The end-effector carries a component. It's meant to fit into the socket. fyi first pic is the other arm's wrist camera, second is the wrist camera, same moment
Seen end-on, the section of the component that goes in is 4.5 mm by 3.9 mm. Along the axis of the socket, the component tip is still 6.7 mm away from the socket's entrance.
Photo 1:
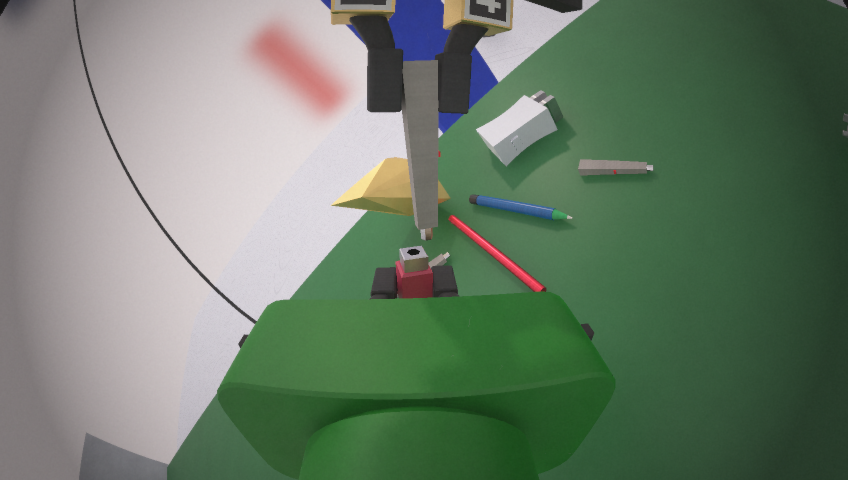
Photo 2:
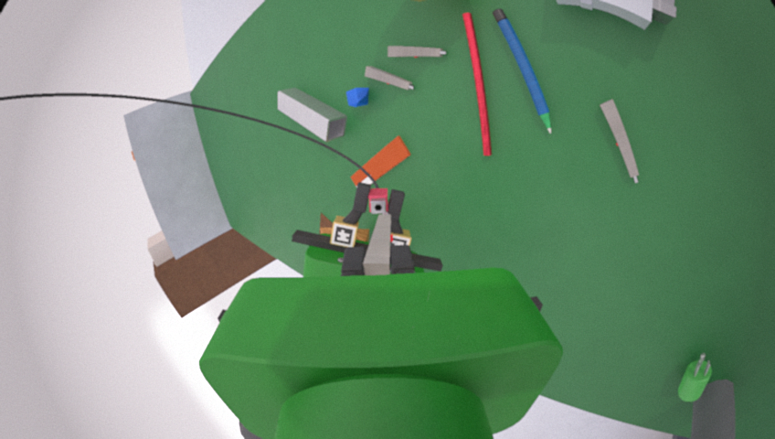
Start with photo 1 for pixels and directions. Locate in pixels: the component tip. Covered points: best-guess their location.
[427, 237]
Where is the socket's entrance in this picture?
[413, 251]
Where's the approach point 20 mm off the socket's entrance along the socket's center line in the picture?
[412, 202]
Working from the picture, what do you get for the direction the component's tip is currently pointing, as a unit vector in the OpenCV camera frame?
[0.05, 0.85, 0.52]
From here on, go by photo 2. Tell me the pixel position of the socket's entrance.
[378, 207]
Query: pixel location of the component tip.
[385, 215]
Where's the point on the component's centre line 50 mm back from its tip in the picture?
[378, 257]
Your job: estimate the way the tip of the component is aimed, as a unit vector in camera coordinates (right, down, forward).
[0.05, -0.43, 0.90]
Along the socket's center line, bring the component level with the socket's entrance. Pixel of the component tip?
[385, 211]
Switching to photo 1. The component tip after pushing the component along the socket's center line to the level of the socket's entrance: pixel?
[426, 253]
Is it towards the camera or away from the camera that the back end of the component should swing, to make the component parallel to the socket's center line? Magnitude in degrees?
away, 1 degree
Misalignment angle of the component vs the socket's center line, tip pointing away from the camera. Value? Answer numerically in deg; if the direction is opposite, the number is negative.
1
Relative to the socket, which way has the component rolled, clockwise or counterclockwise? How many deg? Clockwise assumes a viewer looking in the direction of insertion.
Can't tell exactly from this view: somewhere between 8 degrees clockwise and 28 degrees counterclockwise. I'd look again from closer, or from another side.
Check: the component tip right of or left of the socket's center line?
right
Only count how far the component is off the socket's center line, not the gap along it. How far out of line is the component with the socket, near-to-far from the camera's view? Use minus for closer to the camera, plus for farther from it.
-1.2 mm
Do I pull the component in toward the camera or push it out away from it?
Push it out away from the camera, 1.2 mm.
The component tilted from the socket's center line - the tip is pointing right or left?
right
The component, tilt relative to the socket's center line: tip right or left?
right
